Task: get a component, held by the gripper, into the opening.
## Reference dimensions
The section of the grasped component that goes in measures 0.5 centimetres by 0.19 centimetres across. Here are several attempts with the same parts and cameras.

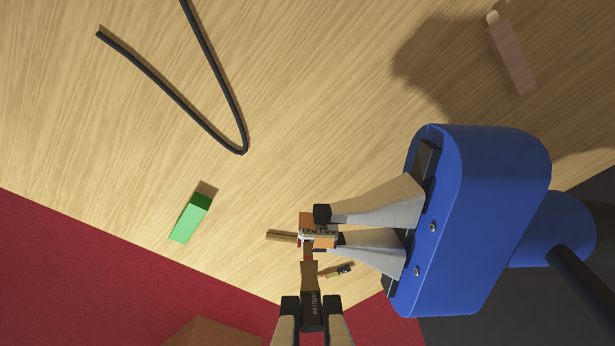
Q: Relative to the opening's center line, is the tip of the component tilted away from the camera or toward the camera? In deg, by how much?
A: Toward, 3°
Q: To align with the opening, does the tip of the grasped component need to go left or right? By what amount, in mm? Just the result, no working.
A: Right, 1.0 mm
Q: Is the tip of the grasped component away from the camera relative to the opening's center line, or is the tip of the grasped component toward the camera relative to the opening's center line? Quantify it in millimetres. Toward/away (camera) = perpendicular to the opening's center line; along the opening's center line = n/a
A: Toward, 3.6 mm
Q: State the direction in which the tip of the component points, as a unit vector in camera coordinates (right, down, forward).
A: [-0.04, -0.50, 0.87]

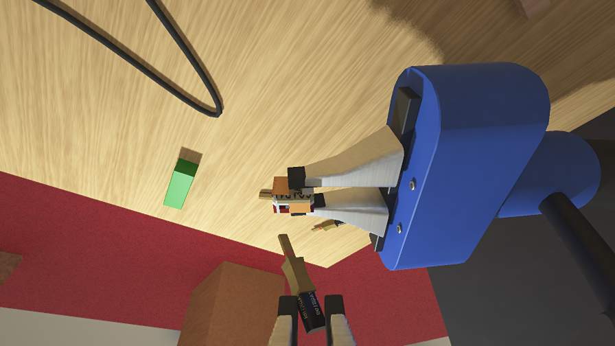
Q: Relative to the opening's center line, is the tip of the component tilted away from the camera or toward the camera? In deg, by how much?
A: Toward, 5°
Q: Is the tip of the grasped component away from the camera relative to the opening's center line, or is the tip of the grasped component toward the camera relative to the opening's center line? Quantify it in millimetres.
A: Away, 5.3 mm
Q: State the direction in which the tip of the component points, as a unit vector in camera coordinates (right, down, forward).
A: [-0.37, -0.66, 0.65]

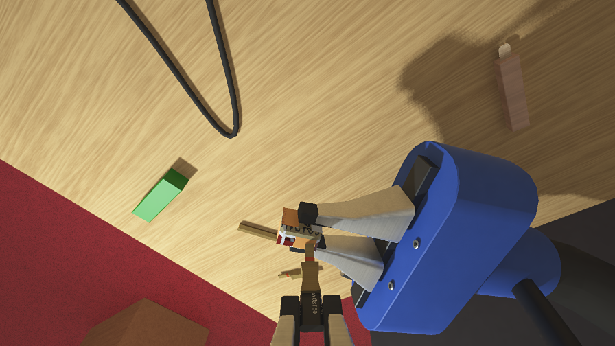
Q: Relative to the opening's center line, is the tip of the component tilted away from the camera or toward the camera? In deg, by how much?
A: 0°
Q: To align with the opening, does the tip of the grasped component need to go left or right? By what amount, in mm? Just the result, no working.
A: Left, 10.8 mm
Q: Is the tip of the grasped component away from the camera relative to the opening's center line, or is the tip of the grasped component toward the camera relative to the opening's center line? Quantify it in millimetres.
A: Away, 3.4 mm
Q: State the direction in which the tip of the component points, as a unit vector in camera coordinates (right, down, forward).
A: [-0.01, -0.46, 0.89]

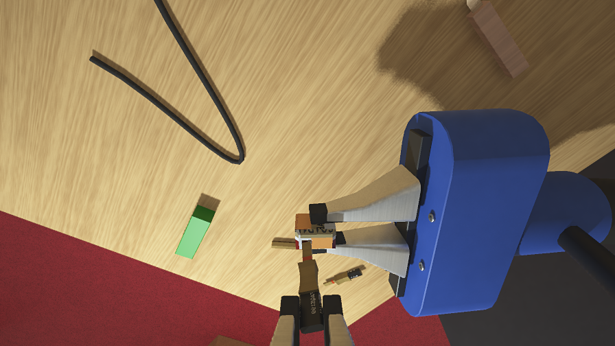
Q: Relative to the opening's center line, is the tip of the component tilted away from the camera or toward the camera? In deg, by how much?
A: Toward, 5°
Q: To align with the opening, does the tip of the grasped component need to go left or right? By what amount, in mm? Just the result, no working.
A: Right, 0.1 mm
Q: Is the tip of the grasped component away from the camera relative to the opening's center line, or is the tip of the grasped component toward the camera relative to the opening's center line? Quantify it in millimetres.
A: Toward, 1.8 mm
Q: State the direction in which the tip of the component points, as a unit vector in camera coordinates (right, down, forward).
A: [-0.05, -0.49, 0.87]

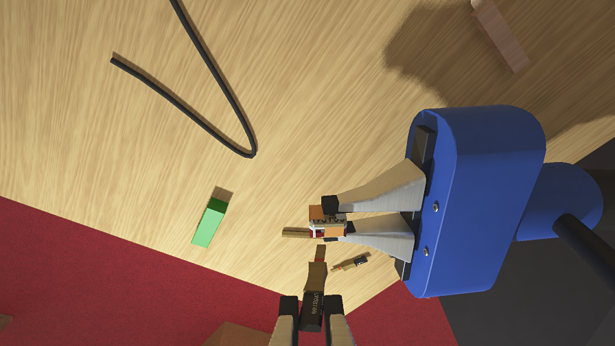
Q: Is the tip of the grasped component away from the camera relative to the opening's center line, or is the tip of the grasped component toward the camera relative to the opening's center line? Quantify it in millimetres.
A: Toward, 3.4 mm
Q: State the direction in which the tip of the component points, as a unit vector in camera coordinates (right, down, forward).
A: [0.15, -0.45, 0.88]

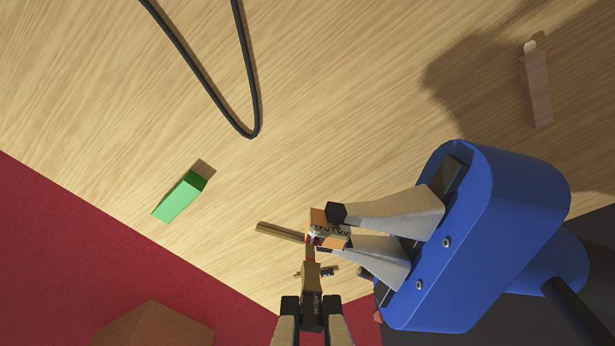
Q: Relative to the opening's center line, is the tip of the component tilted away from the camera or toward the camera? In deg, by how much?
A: 0°
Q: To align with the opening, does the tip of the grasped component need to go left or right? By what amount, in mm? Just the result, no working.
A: Right, 5.4 mm
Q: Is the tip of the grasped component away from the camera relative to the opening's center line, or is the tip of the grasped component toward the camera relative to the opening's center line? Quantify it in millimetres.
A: Away, 3.8 mm
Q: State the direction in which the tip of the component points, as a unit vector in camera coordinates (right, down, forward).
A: [-0.01, -0.46, 0.89]

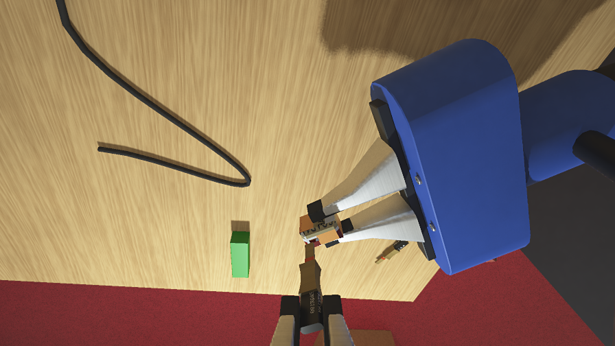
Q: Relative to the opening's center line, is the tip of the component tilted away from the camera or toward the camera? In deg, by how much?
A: Toward, 1°
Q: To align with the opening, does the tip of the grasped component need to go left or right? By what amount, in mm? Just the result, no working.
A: Right, 2.7 mm
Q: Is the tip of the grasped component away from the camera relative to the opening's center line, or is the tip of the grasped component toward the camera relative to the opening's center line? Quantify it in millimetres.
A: Toward, 6.5 mm
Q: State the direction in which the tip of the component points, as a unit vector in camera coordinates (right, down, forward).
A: [-0.01, -0.47, 0.88]

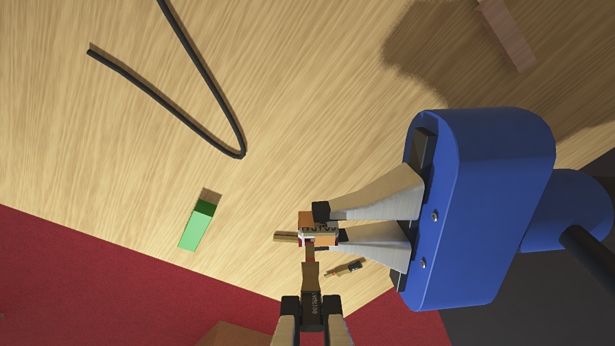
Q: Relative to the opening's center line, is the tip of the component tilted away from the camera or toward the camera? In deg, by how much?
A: 0°
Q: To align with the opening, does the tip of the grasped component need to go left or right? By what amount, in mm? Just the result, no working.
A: 0.0 mm
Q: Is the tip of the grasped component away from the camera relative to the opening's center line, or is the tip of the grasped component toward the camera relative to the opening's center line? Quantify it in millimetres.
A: 0.0 mm
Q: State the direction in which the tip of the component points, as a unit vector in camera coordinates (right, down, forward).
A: [-0.01, -0.46, 0.89]
